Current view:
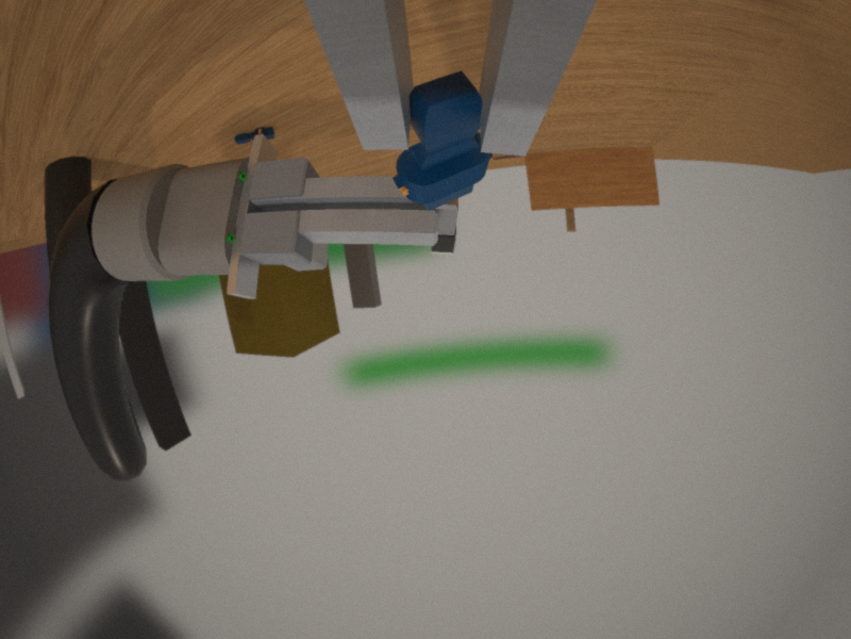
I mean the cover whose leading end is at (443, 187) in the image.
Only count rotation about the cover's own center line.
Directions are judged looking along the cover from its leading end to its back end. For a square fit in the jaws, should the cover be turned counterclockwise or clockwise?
Counterclockwise
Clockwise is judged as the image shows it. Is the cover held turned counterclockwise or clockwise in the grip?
Counterclockwise
